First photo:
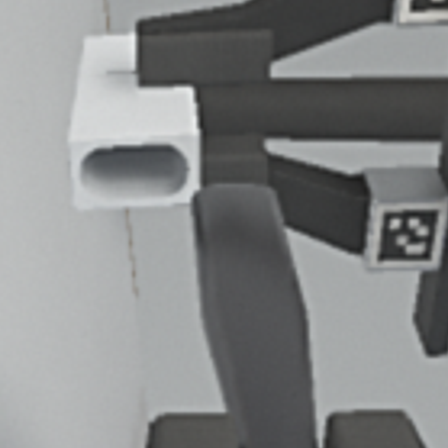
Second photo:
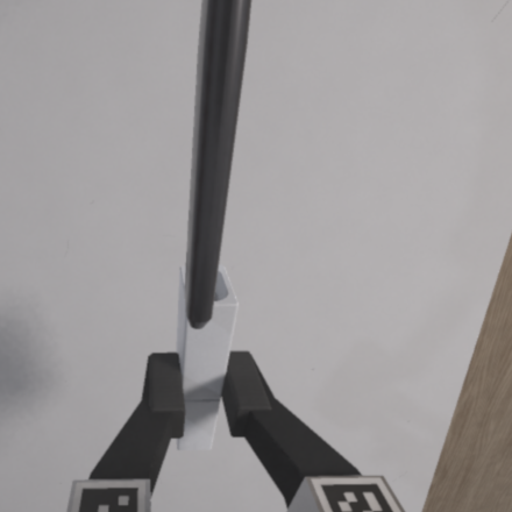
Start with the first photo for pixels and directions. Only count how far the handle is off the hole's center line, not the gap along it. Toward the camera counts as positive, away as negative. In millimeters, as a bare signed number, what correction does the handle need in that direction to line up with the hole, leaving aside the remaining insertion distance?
6
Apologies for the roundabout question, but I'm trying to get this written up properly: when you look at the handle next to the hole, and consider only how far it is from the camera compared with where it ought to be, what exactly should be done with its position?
Move it closer to the camera
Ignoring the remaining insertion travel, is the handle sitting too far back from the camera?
Yes.
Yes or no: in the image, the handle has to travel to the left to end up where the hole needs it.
Yes
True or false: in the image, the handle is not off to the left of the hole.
True
